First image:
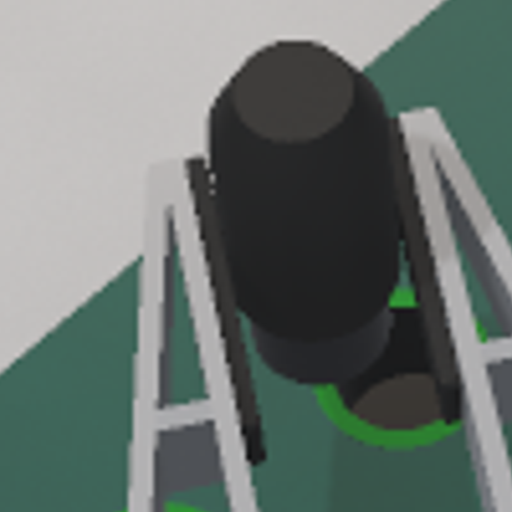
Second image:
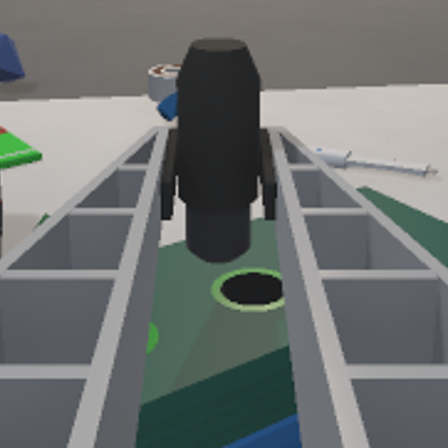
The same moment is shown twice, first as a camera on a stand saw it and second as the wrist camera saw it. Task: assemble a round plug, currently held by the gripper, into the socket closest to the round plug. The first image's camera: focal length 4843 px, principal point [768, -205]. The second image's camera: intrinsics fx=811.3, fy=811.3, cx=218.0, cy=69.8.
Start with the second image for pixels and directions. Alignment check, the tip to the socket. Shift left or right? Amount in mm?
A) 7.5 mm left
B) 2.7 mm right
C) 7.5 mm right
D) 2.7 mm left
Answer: C
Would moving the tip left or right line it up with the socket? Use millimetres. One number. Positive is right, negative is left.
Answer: 7.5
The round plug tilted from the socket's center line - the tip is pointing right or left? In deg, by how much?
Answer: Left, 1 deg
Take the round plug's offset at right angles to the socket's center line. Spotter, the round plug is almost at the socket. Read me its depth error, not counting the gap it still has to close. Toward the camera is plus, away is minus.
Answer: -1.0 mm
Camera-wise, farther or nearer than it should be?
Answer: Farther
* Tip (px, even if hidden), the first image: [322, 334]
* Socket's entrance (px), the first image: [403, 368]
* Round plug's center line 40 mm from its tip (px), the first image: [297, 127]
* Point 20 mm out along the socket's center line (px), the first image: [388, 267]
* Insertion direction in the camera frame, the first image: [0.01, 0.59, 0.80]
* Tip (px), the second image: [218, 252]
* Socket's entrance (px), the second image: [253, 288]
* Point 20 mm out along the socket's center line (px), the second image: [252, 203]
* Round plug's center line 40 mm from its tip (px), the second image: [218, 75]
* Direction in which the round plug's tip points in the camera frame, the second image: [0.00, 0.96, 0.27]
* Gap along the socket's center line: 8.3 mm
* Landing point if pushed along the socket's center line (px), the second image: [219, 287]
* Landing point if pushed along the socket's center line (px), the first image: [329, 375]
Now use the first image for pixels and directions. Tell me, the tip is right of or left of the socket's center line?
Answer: Left
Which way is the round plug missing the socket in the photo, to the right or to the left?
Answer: It's missing it to the left.
